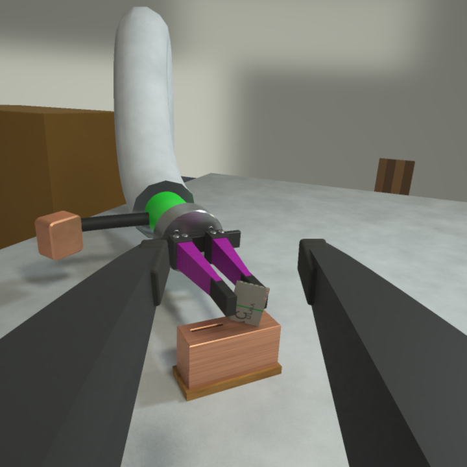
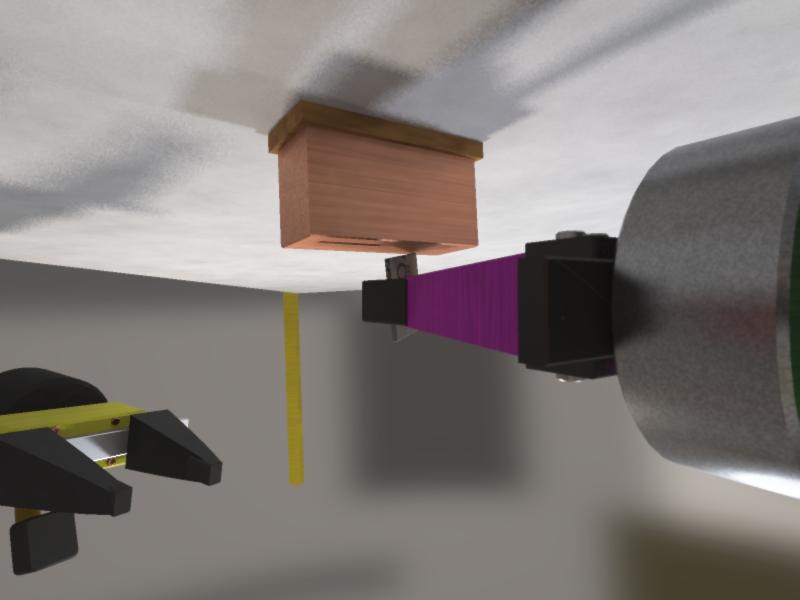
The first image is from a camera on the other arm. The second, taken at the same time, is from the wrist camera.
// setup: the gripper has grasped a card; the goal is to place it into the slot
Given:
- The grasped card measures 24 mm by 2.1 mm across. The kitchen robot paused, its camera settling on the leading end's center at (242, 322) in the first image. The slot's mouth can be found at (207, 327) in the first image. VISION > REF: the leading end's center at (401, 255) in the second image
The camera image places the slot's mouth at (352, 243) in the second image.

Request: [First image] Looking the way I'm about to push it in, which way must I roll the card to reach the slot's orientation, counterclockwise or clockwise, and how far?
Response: Counterclockwise, 29°.
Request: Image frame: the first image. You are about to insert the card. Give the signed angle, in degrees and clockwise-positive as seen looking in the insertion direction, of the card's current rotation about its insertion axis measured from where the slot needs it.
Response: +29°
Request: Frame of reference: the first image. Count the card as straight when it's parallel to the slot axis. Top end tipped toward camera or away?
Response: toward
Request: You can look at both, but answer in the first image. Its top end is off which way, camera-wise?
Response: Toward the camera.
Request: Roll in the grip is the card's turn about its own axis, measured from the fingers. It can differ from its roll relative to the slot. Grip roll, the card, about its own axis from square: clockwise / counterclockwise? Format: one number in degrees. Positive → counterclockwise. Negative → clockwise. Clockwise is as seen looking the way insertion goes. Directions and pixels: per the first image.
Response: -29
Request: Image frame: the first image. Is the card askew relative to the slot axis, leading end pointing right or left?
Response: left
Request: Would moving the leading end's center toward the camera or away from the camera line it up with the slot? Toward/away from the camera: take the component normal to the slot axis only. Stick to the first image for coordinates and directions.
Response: toward
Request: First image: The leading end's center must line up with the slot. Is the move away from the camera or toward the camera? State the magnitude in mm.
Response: toward, 5.3 mm
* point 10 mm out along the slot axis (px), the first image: (207, 315)
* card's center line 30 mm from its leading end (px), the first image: (252, 286)
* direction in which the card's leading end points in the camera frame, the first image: [-0.23, 0.91, 0.35]
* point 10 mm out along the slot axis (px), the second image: (353, 271)
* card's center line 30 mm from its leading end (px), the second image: (408, 329)
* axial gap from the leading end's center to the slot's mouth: 2.4 mm
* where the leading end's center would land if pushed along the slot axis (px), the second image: (400, 249)
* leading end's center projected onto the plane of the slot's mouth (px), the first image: (242, 324)
